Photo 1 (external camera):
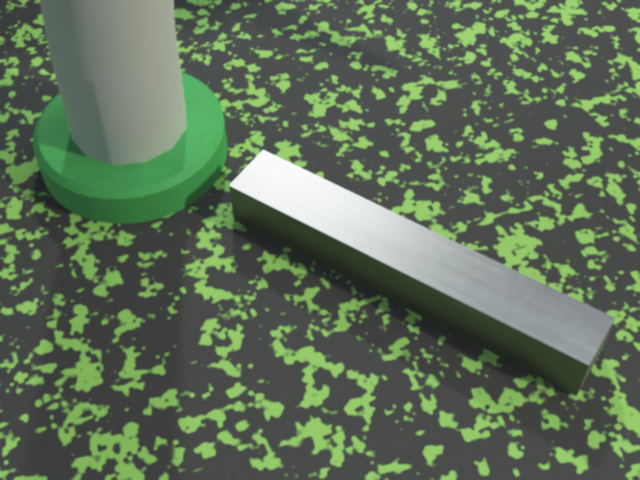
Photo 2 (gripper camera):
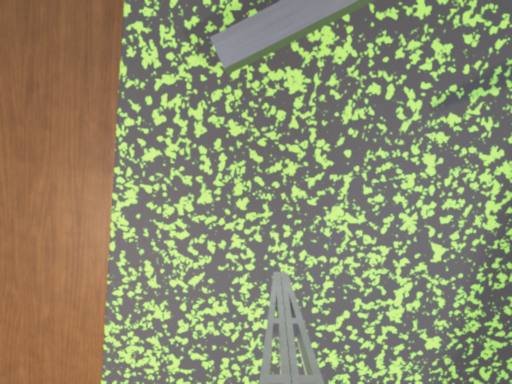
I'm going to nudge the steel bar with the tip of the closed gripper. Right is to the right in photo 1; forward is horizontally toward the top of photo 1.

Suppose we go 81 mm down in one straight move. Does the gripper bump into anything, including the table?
No
